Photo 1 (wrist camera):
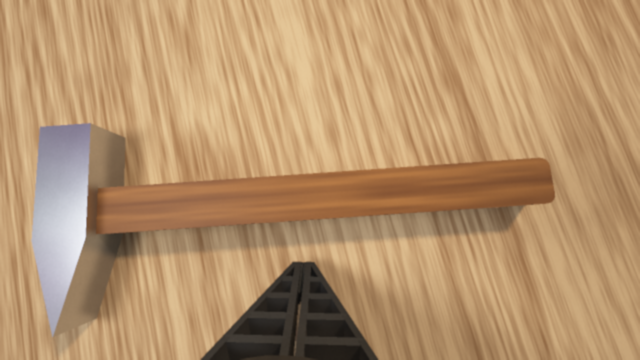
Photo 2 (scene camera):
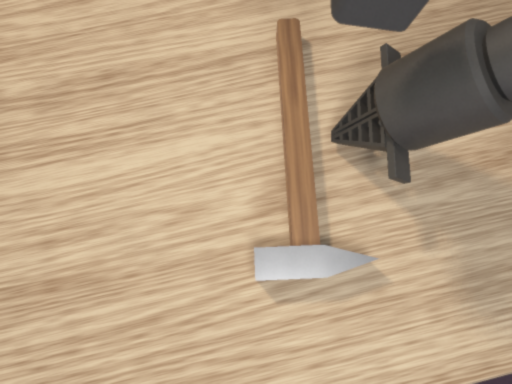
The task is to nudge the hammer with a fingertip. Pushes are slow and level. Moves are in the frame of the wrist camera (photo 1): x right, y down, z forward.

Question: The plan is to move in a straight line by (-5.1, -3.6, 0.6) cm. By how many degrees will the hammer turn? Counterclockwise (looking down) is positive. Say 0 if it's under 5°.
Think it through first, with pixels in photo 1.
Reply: The push goes from (303, 267) to (205, 194).
In photo 1, it goes mostly left.
The center of mass is at (114, 205). Projected to the push's height, it's at (120, 205).
The push's line passes above the center of mass.
Pushing left, above the center of mass, turns it counterclockwise.
Answer: 18
